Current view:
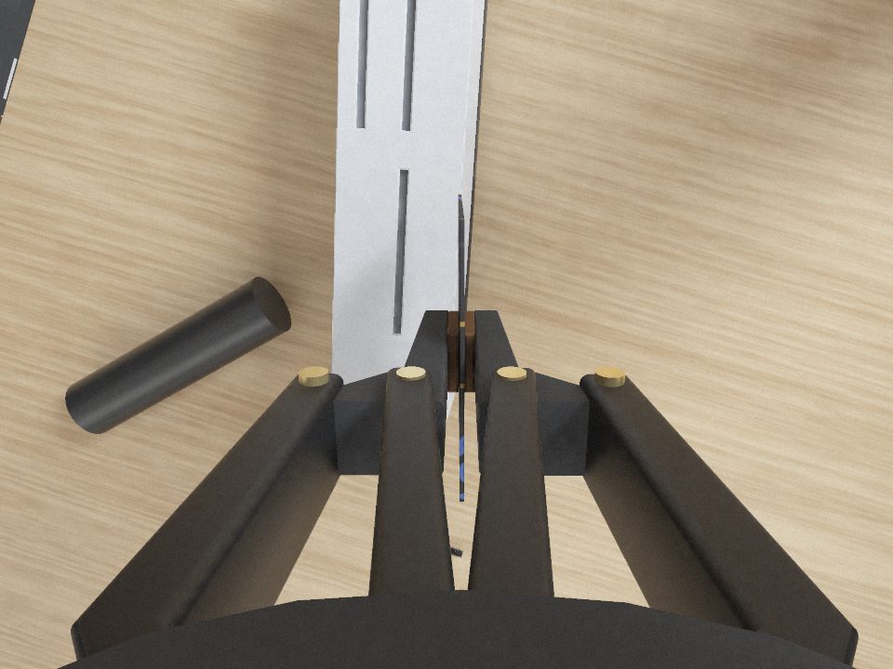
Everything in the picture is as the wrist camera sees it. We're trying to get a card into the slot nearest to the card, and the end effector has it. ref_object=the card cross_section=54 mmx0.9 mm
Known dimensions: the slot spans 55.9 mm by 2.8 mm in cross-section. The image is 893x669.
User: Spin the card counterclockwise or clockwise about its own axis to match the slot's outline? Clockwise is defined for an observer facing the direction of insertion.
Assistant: clockwise
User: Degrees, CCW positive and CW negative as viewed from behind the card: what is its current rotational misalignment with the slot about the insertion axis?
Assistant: 4°
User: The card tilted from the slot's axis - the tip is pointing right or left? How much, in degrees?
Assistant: left, 5 deg
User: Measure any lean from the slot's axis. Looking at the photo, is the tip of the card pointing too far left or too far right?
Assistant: It's pointing too far left.
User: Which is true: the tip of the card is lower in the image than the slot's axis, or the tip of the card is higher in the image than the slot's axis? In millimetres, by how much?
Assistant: lower, 6.7 mm
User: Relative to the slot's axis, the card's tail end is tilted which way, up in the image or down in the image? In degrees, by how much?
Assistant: down, 2 deg
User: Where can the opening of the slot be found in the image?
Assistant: (400, 254)
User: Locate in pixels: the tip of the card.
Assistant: (459, 283)
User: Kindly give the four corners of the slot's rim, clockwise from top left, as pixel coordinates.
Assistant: (399, 169), (408, 169), (400, 334), (392, 333)
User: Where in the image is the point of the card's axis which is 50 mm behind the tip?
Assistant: (460, 322)
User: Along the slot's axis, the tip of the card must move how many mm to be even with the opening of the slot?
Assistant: Hard to tell when looking along the axis: about 9 to 33 mm. A look from the side would settle it.
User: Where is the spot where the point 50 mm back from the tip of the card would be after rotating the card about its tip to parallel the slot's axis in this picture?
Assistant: (440, 314)
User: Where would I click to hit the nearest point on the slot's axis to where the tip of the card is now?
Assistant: (387, 261)
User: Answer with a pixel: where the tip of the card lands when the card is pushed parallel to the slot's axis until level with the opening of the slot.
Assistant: (465, 274)
